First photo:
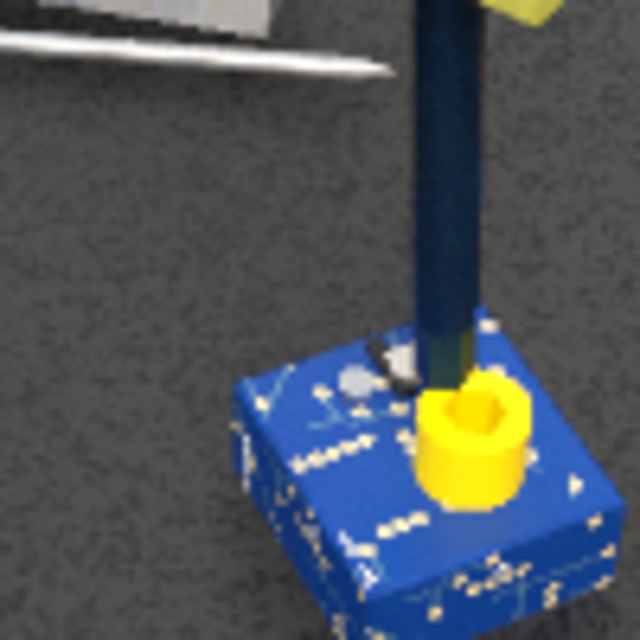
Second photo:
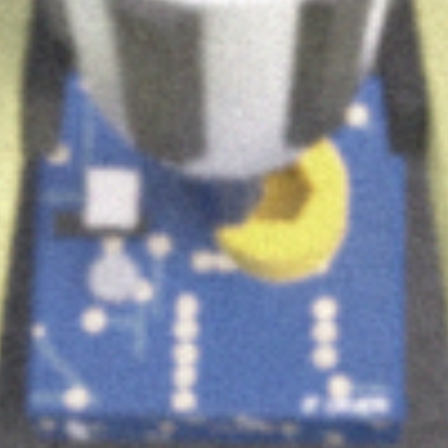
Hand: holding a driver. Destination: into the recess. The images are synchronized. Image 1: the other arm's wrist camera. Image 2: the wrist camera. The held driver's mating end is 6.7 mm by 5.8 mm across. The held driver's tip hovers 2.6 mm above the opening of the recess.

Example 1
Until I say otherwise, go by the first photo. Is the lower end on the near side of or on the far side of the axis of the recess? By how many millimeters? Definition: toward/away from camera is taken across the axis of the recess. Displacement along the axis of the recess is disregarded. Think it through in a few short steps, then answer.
The first photo: lower end at (444, 371), recess at (475, 411)
The second photo: lower end at (224, 198), recess at (276, 188)
Let g be the gap along the axis, d the offset away from the first photo's camera, and s the offset to the right in the first photo
s ≈ -3.7 mm
In the first photo it looks 3.9 mm out along the axis: 0.66 g + 0.75 d + 0.01 s = 3.9
In the second photo it looks -4.6 mm across the axis (right is positive): -0.79 d + 0.62 s = -4.6
Solving: g = 2.6 mm, d = 2.9 mm
=> 2.9 mm to the far side
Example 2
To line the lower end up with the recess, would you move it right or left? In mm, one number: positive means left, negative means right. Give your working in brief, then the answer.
Lower end at (444, 371), recess at (475, 411)
Gap along the axis ≈ 2.6 mm
Pushed straight in, it lands at (443, 387)
Its miss has a component of 34.8 px left
Scale that way ≈ 9.42 px/mm
Offset = 34.8 / 9.42 = 3.7 mm
=> -3.7
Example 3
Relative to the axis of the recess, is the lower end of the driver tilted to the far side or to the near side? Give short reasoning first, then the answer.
Lower end at (444, 371)
50 mm back along its center line: (450, 40)
If it were straight, that would be at (478, 14)
The difference has a component of 27.3 px to the near side
At about 7.02 px/mm, that's 27.3 / 7.02 = 3.9 mm
Its upper end leans asin(3.9 / 50) = 4° that way, so its lower end points to the far side
=> Far side
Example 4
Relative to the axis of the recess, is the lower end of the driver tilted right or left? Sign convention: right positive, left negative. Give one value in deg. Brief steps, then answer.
Lower end at (444, 371)
50 mm back along its center line: (450, 40)
If it were straight, that would be at (478, 14)
The difference has a component of 25.1 px left
At about 10.71 px/mm, that's 25.1 / 10.71 = 2.3 mm
Its upper end leans asin(2.3 / 50) = 3° that way, so its lower end points right
=> 3
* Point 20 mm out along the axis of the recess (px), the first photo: (489, 281)
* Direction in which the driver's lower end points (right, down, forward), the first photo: [0.01, 0.67, 0.74]
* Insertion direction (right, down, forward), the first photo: [-0.05, 0.72, 0.69]
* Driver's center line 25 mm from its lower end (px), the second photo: (224, 145)
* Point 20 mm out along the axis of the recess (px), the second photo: (271, 126)
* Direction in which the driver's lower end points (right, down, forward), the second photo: [0.00, 0.36, 0.93]
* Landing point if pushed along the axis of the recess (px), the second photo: (225, 205)
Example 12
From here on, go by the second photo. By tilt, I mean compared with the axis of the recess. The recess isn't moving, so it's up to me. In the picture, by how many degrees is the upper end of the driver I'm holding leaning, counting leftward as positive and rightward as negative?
-2°
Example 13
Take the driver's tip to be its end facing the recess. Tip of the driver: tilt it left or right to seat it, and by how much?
Right by 2°
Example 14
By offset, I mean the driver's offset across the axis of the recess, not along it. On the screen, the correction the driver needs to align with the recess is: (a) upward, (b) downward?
(a) upward
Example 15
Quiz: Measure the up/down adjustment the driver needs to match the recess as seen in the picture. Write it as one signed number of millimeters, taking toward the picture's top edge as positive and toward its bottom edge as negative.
+1.4 mm
